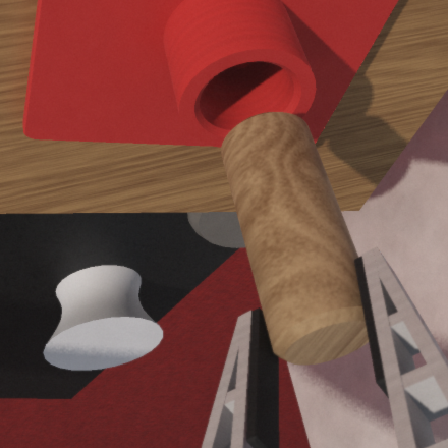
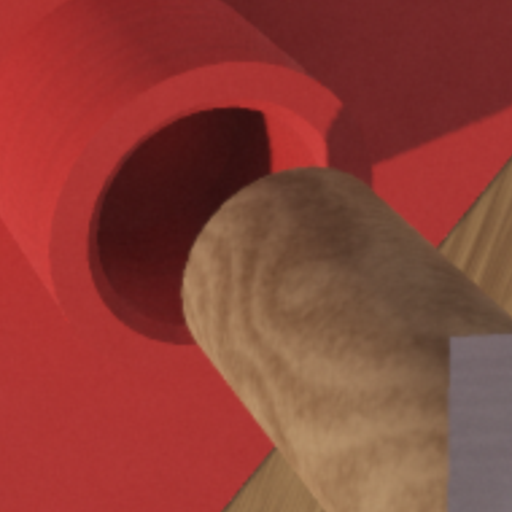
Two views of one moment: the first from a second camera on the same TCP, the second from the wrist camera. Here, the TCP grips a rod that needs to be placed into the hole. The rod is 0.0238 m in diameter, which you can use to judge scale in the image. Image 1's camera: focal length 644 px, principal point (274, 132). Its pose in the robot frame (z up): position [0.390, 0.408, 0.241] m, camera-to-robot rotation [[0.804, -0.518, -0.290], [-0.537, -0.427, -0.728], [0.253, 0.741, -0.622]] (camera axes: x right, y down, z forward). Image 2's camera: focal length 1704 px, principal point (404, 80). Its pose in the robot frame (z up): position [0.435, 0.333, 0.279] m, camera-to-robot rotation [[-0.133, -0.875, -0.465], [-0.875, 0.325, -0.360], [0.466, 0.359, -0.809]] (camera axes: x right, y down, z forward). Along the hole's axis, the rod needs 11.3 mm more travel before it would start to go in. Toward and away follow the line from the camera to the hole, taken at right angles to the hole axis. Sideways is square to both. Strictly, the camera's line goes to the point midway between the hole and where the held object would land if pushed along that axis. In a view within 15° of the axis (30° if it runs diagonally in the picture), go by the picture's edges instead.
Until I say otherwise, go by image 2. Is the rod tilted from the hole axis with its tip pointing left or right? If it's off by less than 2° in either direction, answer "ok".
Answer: ok
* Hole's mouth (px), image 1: (248, 102)
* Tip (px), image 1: (264, 137)
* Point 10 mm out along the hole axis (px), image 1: (257, 129)
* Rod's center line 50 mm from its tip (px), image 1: (320, 313)
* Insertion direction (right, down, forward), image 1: [-0.25, -0.74, 0.62]
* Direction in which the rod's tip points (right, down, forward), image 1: [-0.25, -0.74, 0.62]
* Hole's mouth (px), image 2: (218, 224)
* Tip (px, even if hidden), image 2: (282, 263)
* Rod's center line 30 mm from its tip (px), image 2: (419, 412)
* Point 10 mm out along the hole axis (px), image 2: (254, 265)
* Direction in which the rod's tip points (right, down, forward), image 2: [-0.47, -0.36, 0.81]
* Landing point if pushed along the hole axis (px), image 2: (240, 217)
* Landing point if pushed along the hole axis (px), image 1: (253, 106)
